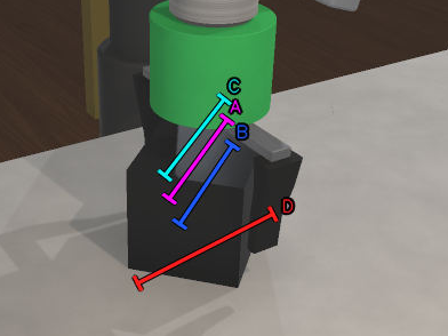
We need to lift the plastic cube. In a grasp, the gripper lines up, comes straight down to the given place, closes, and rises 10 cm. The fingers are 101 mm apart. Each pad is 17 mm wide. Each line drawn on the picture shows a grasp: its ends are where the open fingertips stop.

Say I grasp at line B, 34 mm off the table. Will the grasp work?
No.
